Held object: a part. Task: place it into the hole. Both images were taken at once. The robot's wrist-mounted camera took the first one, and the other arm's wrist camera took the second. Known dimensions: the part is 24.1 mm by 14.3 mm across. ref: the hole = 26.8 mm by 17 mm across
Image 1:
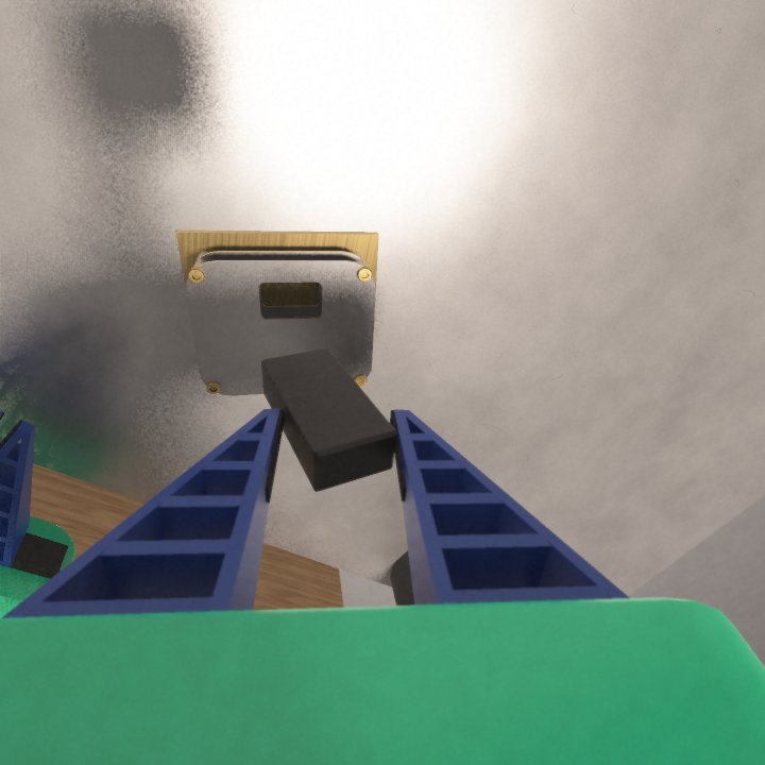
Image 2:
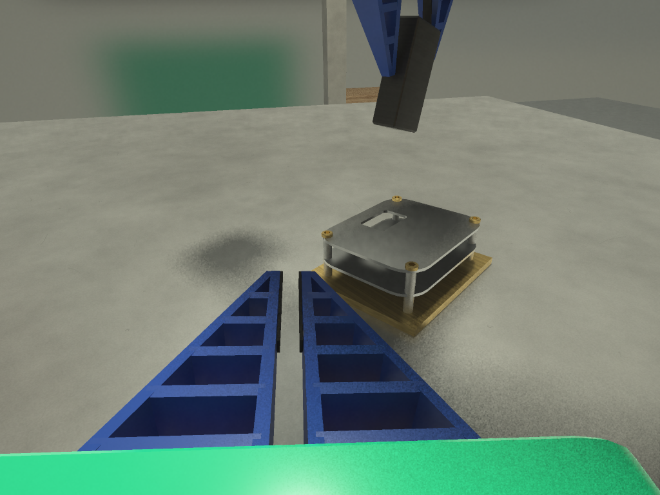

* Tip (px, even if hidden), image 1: [295, 370]
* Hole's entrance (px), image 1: [291, 301]
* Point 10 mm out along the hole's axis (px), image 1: [291, 309]
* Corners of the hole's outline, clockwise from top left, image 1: [258, 282], [321, 282], [322, 318], [261, 319]
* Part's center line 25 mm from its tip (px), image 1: [321, 409]
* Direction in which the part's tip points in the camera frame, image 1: [-0.46, -0.51, 0.73]
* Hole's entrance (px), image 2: [384, 219]
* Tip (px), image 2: [394, 128]
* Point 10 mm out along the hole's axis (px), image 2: [384, 204]
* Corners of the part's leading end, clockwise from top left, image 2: [373, 124], [393, 127], [414, 132], [395, 129]
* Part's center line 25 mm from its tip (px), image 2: [405, 79]
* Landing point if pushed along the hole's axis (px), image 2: [389, 221]
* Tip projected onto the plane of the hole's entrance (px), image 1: [291, 309]
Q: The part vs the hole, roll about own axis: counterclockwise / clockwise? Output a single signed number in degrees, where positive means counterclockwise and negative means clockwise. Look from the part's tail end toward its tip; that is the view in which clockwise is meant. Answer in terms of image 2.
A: 0
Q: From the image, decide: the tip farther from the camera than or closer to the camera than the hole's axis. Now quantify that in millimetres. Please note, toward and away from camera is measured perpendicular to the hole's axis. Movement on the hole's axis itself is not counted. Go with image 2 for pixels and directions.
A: 2.2 mm closer
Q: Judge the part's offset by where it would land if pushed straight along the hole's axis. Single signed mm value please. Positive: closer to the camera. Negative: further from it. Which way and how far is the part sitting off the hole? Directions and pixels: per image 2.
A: 2.2
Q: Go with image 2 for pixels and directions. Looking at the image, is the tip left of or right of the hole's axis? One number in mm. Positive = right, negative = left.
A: 3.2
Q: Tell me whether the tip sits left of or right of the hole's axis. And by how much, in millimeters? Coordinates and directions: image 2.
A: 3.2 mm right
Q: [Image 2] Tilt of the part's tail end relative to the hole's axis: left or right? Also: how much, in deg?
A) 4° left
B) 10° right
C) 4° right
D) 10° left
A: B
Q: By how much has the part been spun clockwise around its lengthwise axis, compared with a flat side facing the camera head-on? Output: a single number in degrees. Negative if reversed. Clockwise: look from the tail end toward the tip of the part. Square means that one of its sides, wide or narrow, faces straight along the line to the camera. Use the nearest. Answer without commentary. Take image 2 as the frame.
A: 32
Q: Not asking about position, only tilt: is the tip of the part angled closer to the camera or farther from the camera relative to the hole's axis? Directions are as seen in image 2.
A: Closer
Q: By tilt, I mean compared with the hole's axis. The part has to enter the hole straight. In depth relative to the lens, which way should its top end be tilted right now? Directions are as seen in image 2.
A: Toward the lens
